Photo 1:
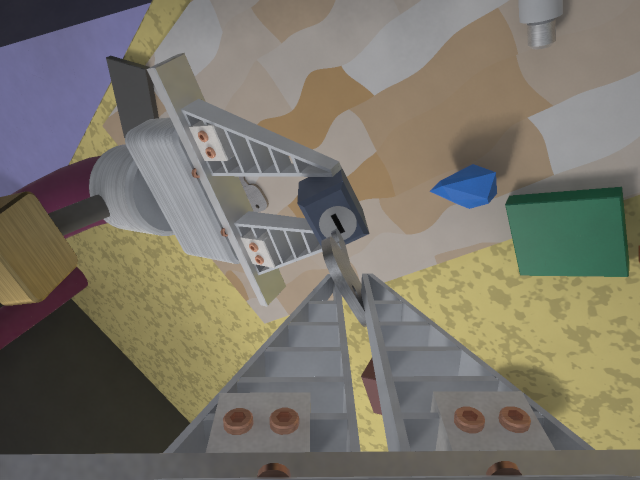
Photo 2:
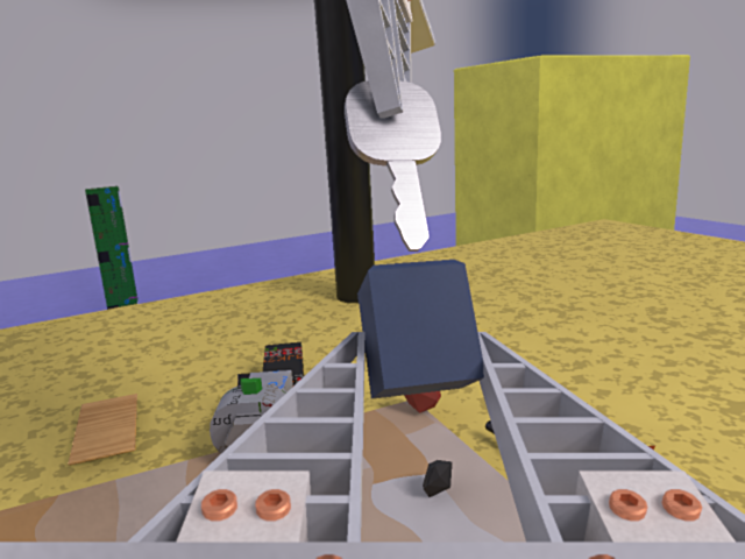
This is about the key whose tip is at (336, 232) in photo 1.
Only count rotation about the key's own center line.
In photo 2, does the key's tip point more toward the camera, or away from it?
Toward
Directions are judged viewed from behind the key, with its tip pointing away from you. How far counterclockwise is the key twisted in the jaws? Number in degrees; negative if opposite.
30.2
